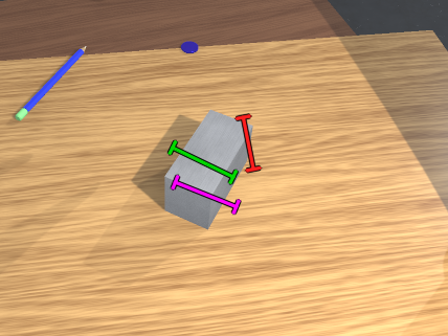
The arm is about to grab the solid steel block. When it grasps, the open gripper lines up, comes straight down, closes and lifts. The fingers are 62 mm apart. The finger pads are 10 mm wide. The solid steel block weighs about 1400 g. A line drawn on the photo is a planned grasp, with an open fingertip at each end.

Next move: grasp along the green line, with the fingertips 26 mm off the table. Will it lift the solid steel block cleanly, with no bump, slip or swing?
Yes.
